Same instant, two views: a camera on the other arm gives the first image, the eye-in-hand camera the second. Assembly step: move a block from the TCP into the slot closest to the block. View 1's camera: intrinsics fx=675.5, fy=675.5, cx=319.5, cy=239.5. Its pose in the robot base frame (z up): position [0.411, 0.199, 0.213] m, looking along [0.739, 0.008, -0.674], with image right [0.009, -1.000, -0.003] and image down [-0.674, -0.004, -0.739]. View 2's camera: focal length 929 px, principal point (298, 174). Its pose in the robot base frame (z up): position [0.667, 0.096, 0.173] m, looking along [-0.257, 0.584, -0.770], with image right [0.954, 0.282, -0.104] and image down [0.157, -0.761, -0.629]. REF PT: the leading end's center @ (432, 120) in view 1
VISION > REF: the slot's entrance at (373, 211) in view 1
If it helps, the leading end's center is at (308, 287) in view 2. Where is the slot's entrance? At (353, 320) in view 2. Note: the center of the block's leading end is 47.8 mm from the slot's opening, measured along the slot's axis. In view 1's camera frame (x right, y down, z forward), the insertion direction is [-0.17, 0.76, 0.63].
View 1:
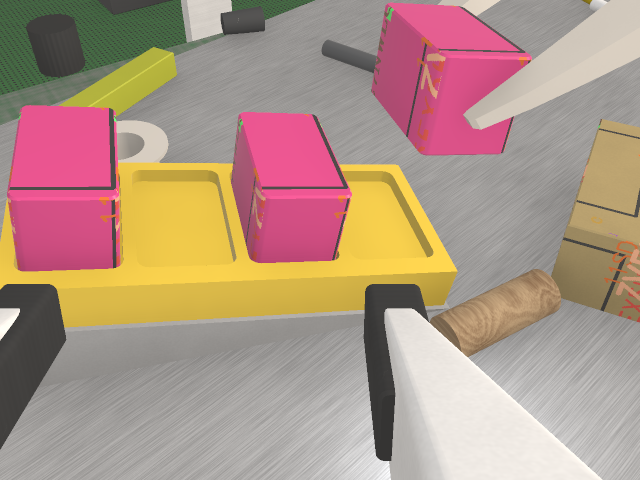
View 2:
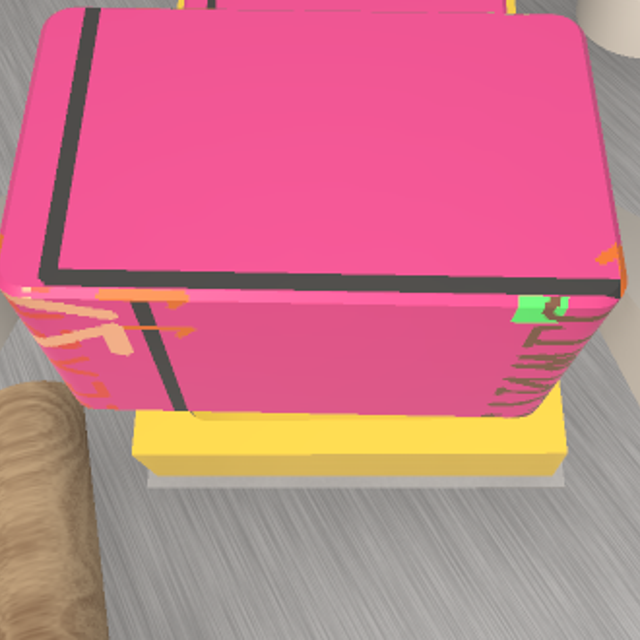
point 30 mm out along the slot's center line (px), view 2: (342, 255)
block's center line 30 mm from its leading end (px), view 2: (310, 172)

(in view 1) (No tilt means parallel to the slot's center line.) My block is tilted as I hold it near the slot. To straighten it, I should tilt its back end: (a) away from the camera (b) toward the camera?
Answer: b
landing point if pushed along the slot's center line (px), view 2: (335, 387)

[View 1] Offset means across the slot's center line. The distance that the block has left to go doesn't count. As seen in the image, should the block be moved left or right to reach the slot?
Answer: Left
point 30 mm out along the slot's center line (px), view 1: (390, 153)
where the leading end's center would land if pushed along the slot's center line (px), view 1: (402, 215)

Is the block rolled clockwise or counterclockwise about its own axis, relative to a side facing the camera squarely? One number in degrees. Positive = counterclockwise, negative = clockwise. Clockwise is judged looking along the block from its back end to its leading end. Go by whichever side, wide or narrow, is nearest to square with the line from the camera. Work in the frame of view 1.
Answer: 28
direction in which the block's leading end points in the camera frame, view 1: [-0.12, 0.82, 0.56]
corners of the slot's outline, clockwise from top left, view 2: (198, 235), (512, 226), (531, 418), (183, 421)
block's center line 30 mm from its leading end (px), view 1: (450, 45)
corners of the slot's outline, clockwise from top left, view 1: (317, 170), (390, 171), (436, 256), (353, 259)

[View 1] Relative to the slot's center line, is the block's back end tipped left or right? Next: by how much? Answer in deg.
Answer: left, 5°
